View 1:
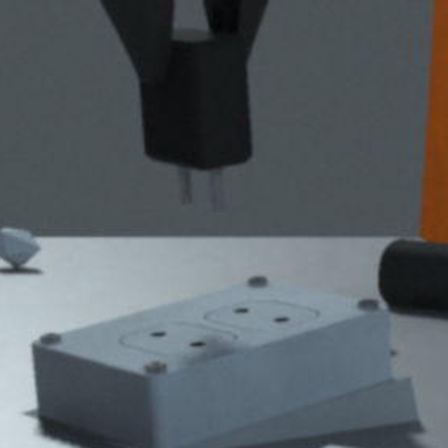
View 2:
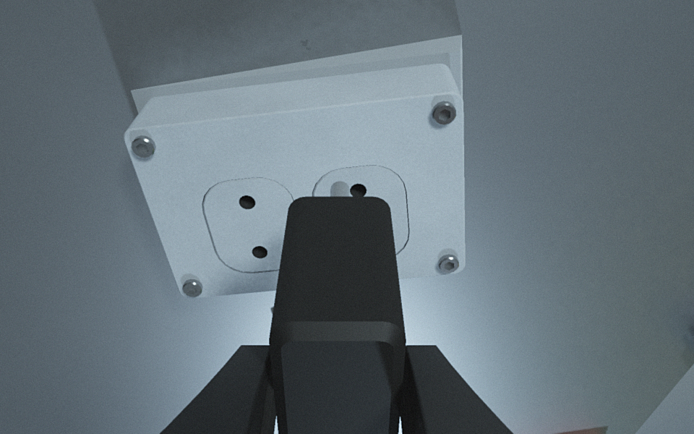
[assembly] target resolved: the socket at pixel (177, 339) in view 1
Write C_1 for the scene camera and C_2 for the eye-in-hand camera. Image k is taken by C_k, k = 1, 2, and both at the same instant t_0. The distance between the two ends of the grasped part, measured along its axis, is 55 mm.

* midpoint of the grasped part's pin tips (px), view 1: (201, 208)
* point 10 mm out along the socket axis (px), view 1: (175, 307)
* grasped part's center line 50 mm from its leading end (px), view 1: (190, 49)
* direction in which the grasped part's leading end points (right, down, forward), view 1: [0.09, 0.95, 0.30]
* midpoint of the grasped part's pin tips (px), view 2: (340, 221)
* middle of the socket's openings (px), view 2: (253, 228)
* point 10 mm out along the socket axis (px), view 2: (249, 247)
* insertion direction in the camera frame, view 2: [0.00, -0.55, 0.83]
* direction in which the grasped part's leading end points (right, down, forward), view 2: [0.00, -0.55, 0.83]
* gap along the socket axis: 32.6 mm
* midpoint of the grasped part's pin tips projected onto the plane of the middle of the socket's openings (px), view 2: (340, 158)
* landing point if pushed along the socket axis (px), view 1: (209, 308)

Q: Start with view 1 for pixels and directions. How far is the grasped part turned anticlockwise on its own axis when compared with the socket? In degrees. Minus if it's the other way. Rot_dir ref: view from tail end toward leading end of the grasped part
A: -7

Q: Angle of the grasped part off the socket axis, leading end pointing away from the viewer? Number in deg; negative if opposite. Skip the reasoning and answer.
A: 0

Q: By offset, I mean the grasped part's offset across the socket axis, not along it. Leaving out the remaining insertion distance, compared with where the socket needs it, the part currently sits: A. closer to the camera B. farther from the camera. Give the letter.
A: B

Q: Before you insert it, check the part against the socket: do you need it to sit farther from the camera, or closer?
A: Closer

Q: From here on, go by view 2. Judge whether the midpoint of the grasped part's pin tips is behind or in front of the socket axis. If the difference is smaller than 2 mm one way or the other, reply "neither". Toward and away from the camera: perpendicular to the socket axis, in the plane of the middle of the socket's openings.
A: in front

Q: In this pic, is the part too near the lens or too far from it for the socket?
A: Too near
